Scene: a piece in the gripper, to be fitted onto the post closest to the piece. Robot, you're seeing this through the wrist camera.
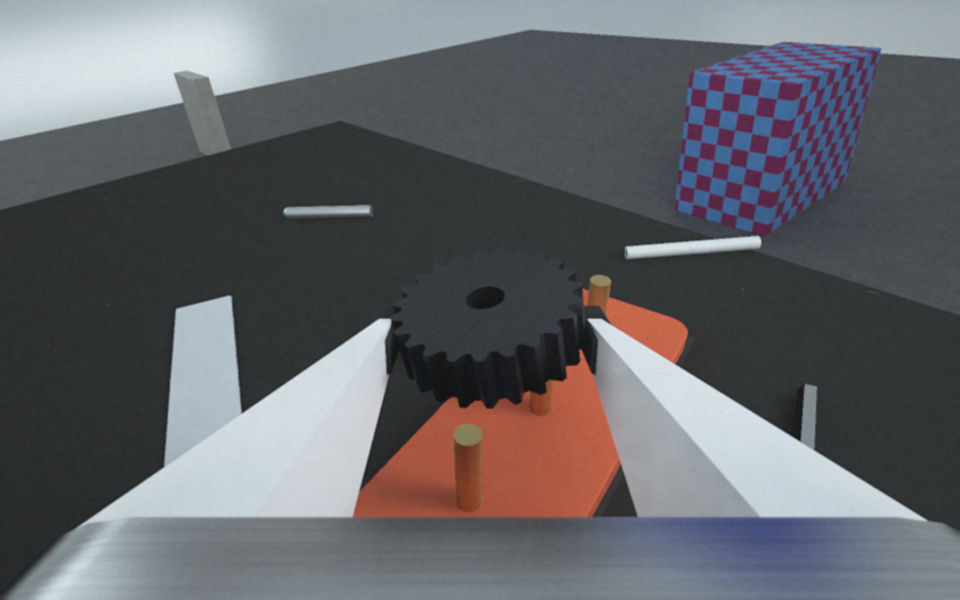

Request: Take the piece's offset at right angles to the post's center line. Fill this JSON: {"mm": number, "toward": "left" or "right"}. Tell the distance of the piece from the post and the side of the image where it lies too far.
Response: {"mm": 7.9, "toward": "right"}
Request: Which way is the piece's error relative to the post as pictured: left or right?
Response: Right
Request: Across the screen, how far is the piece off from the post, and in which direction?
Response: 7.9 mm to the right
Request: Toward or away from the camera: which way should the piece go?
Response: Away from the camera
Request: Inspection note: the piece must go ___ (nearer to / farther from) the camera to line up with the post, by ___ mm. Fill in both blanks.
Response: Farther from, 6.1 mm
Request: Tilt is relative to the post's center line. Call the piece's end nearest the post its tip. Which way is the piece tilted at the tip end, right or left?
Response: Right
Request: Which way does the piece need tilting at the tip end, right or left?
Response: Left
